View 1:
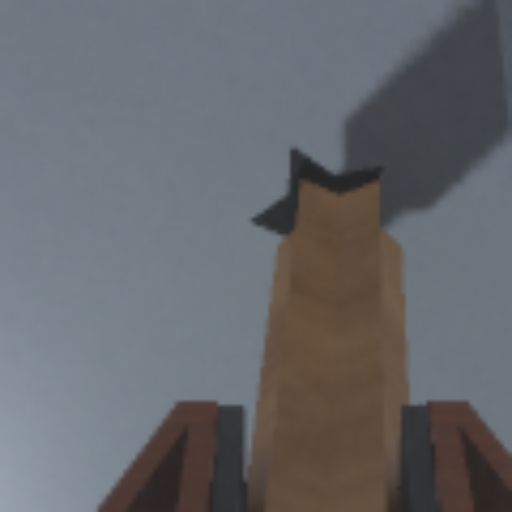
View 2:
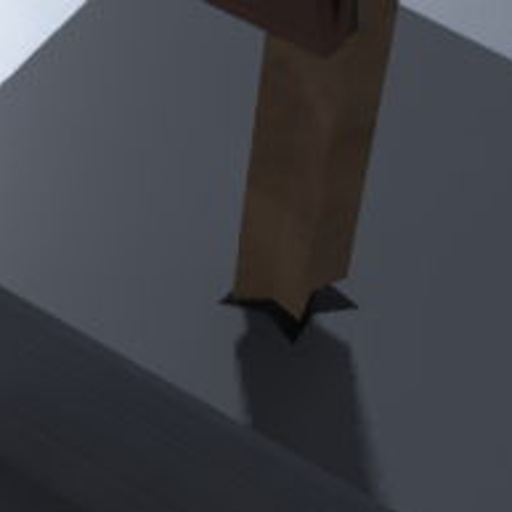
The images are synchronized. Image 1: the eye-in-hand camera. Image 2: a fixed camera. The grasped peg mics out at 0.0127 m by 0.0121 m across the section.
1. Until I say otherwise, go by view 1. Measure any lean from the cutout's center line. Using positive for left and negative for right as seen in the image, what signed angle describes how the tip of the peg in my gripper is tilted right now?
6.7°
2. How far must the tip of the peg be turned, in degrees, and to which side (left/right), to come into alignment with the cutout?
6.7 degrees, right
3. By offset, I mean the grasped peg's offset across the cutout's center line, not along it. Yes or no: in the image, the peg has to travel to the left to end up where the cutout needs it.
Yes
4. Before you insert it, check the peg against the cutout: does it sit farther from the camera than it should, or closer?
Closer
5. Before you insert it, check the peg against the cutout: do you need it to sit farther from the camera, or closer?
Farther
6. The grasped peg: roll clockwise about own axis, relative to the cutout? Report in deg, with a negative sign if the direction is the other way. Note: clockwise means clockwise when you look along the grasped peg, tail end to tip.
-9.6
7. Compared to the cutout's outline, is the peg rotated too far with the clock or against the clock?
against
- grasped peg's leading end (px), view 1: (339, 228)
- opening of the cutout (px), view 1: (326, 215)
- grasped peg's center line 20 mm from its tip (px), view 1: (335, 322)
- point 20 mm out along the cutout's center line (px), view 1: (297, 295)
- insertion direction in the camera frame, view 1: [0.15, -0.34, 0.93]
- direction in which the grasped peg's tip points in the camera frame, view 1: [0.04, -0.38, 0.92]
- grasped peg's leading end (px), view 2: (284, 273)
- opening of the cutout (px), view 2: (287, 288)
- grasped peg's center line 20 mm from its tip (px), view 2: (304, 147)
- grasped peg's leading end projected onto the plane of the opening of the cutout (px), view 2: (277, 297)
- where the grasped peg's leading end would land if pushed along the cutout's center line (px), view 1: (344, 214)
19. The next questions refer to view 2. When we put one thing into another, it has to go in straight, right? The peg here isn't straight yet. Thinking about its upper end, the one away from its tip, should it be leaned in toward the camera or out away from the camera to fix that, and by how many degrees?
Out away from the camera, 4.5 degrees.
